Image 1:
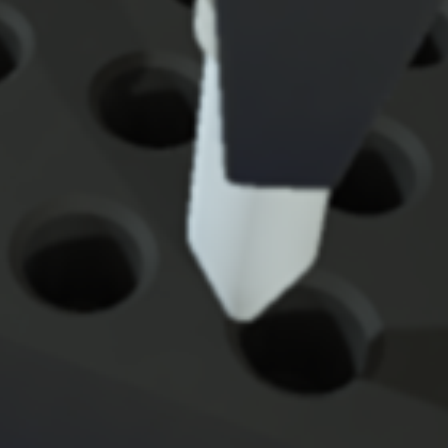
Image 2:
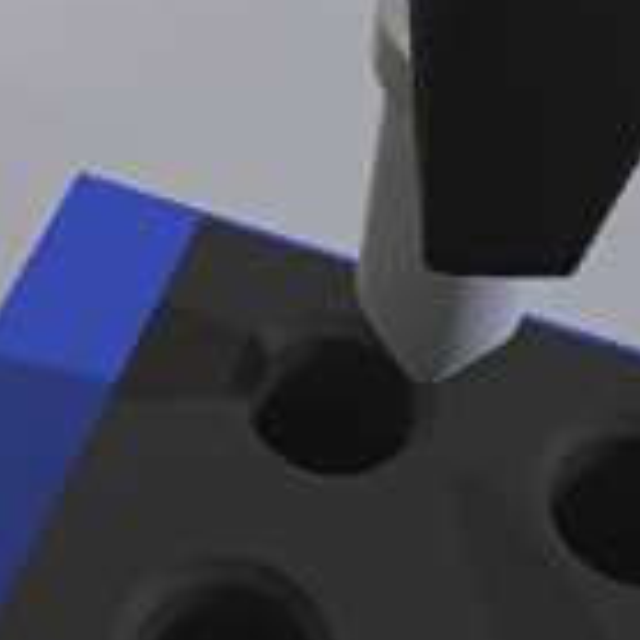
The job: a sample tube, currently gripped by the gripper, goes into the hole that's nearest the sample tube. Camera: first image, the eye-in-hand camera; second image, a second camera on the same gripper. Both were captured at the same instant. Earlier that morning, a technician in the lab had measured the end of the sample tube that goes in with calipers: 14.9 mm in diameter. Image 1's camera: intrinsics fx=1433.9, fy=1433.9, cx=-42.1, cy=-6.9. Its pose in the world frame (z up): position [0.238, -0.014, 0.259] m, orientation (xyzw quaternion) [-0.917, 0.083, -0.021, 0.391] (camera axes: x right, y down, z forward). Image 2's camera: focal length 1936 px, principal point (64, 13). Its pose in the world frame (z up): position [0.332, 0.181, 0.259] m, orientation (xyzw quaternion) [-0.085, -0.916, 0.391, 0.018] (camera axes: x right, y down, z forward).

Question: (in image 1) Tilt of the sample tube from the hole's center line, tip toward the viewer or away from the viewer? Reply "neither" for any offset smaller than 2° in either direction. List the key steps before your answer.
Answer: If it were straight, the sample tube would be seen about 35° from end-on
It's seen about 39° from end-on
Its rear end leans 39 - 35 = 4° away from the viewer, so its tip points toward the viewer
So: Toward
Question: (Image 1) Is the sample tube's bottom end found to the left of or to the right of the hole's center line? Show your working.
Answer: Tip at (241, 308), hole at (304, 330)
Gap along the axis ≈ 4.5 mm
Pushed straight in, it lands at (237, 329)
Its miss has a component of 65.2 px to the left
Scale that way ≈ 8.3 px/mm
Offset = 65.2 / 8.3 = 7.9 mm
So: Left
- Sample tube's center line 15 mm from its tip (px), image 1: (253, 226)
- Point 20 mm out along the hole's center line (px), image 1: (328, 233)
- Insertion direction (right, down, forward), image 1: [0.03, 0.72, 0.69]
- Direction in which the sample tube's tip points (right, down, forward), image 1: [0.03, 0.77, 0.63]
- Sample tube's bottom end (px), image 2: (423, 366)
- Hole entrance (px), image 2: (332, 393)
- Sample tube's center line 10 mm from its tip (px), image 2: (436, 308)
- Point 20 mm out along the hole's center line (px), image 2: (346, 261)
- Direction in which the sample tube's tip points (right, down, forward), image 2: [0.03, 0.66, 0.75]
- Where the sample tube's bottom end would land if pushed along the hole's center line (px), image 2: (419, 394)
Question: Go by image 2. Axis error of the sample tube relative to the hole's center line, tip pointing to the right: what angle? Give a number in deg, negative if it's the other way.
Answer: -1
